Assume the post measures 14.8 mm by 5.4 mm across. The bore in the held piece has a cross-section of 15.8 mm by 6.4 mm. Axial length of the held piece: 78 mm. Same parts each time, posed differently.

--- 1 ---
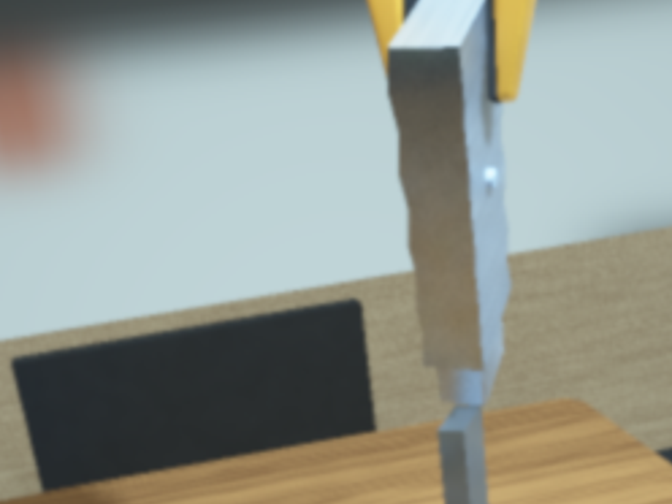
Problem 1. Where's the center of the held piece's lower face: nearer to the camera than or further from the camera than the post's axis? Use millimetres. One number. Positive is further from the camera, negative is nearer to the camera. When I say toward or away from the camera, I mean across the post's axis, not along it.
+14.7
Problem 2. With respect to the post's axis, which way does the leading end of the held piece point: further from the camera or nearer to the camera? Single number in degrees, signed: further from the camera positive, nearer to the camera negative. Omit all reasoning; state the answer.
+22
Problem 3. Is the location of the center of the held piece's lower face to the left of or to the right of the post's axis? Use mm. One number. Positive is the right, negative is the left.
+3.4
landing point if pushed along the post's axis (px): (474, 392)
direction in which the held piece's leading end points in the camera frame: [0.15, 0.74, 0.66]
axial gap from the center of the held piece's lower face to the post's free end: 3.9 mm

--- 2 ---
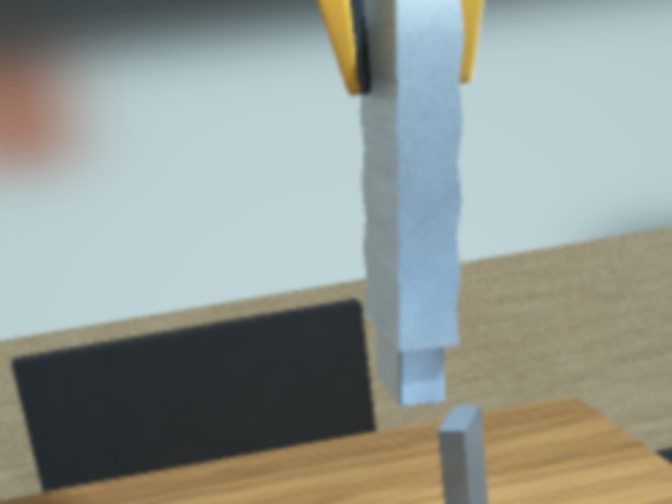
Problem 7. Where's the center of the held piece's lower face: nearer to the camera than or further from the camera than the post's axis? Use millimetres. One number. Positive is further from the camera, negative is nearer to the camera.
+12.0
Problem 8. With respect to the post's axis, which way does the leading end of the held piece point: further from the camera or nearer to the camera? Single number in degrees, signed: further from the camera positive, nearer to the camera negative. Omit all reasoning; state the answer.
+2
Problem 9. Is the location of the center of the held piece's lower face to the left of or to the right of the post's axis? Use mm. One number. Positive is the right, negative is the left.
-10.0
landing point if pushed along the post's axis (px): (410, 402)
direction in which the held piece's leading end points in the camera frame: [0.03, 0.93, 0.38]
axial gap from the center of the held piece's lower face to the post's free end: 3.0 mm

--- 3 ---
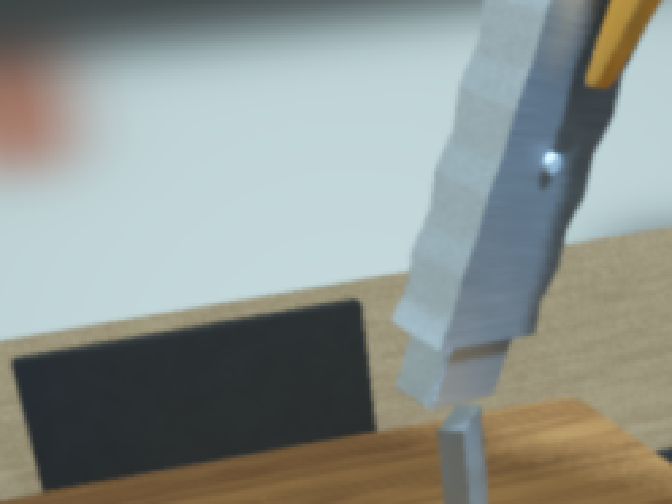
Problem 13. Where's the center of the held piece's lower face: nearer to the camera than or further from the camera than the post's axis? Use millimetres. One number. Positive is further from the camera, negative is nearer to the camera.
-6.6
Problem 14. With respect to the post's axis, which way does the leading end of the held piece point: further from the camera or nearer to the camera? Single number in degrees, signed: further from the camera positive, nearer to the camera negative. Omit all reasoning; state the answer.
+6
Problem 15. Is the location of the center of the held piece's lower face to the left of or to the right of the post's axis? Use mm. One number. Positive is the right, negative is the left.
-2.6
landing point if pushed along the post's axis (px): (447, 430)
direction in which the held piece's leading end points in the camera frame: [-0.24, 0.86, 0.44]
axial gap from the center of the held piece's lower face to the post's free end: 8.2 mm

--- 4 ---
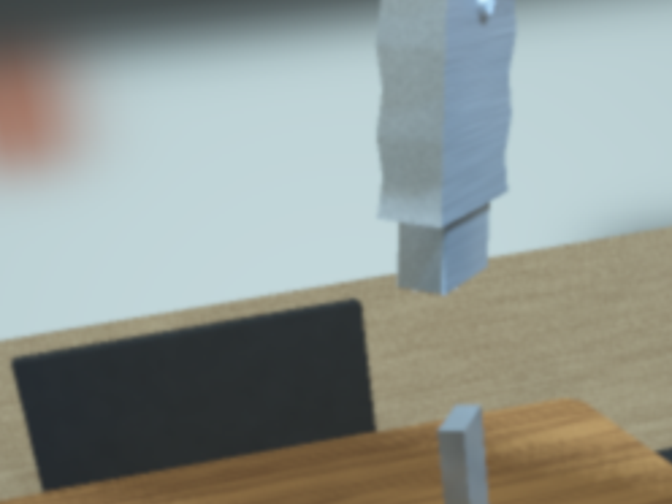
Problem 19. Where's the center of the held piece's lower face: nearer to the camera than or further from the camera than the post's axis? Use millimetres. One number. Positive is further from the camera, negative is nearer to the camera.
-5.7
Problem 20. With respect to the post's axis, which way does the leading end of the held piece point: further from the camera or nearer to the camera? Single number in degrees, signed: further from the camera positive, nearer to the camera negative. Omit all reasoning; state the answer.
+6
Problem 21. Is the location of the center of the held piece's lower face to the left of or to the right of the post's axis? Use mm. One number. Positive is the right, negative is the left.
-1.0
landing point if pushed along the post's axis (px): (456, 427)
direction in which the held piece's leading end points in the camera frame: [0.02, 0.90, 0.44]
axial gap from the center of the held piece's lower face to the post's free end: 30.6 mm

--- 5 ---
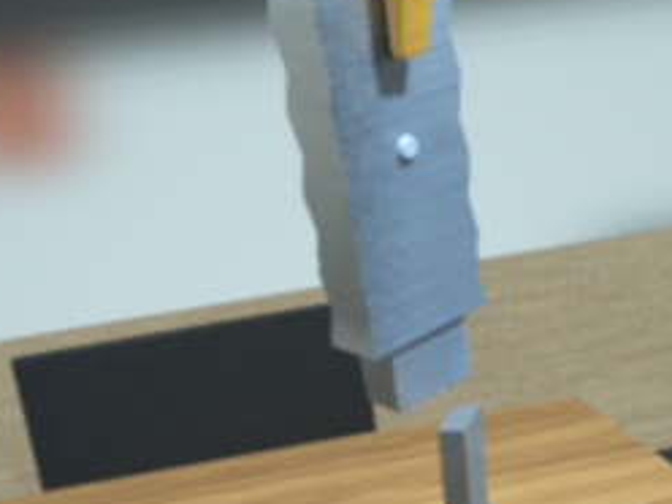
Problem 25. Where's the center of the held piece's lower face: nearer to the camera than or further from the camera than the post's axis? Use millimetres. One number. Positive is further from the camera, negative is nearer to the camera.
-6.4
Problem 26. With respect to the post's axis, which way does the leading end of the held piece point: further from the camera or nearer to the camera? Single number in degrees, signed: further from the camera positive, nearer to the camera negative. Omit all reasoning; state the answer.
+8
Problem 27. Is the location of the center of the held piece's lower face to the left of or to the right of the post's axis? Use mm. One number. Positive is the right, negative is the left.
-7.4
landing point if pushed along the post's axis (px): (424, 431)
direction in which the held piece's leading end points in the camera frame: [0.17, 0.87, 0.46]
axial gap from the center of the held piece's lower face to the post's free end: 9.2 mm

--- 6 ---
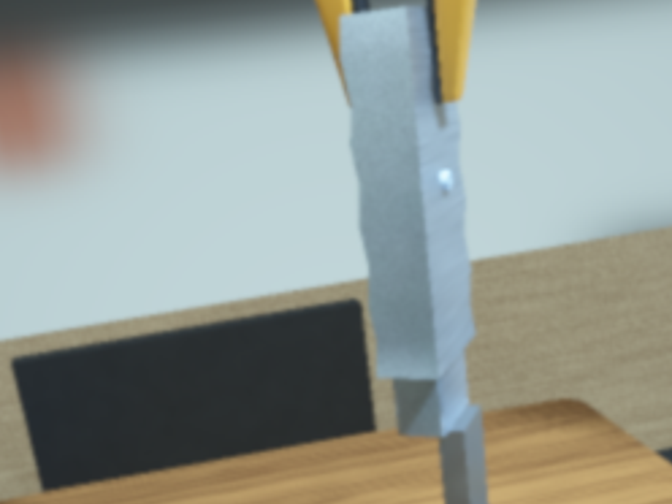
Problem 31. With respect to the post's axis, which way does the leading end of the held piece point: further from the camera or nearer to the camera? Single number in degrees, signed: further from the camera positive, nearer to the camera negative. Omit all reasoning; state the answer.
0
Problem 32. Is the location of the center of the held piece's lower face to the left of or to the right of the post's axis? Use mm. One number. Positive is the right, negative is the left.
-5.2
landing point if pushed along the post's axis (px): (434, 420)
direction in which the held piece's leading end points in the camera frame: [0.11, 0.93, 0.34]
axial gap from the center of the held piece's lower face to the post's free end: 0.1 mm

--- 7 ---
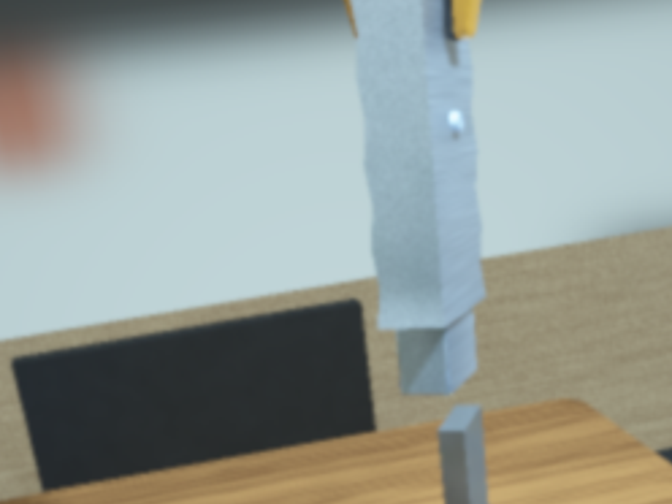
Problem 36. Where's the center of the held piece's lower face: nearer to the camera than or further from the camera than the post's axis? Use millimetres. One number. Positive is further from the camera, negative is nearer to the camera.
-7.9
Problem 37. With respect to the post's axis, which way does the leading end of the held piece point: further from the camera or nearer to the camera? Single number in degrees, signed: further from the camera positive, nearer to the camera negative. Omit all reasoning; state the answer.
-4
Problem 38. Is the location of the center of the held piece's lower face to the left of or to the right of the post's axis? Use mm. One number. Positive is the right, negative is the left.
-3.3
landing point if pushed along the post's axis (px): (444, 432)
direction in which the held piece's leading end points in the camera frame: [0.10, 0.96, 0.28]
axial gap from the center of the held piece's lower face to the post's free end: 10.7 mm

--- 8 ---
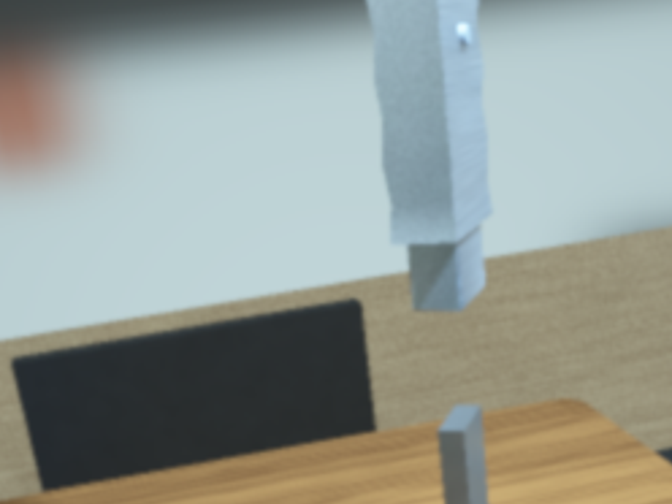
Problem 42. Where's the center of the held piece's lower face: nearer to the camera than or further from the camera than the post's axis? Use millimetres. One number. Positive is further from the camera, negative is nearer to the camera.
0.0
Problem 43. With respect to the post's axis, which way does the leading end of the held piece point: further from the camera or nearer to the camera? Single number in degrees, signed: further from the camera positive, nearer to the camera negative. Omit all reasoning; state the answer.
0
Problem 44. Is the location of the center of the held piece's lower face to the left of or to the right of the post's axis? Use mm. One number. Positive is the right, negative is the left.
0.0
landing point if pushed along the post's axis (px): (460, 417)
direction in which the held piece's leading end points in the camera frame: [0.11, 0.93, 0.34]
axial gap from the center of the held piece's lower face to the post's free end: 25.0 mm
